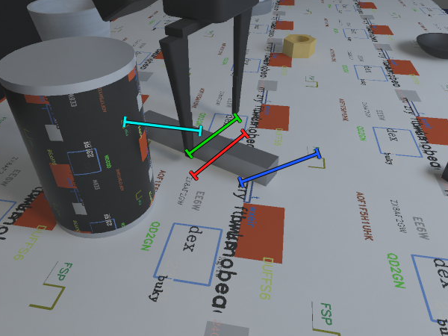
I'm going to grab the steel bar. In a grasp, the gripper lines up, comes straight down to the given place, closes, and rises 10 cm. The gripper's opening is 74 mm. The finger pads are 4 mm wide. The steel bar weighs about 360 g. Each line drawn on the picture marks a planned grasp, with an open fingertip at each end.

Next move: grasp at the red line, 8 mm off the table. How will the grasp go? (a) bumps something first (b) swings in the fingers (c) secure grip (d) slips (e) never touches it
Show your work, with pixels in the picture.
Open fingertips: (193, 175) and (245, 133)
Way in: clear.
The fingers overlap it by 9 mm from their tips.
Width at the pads: 19 mm
Once gripped, the pads press on it head-on.
Weight: about 360 g
Center of mass: (201, 144), 21 mm horizontally from the middle of where it's gripped
The pads can hold that.
Answer: c
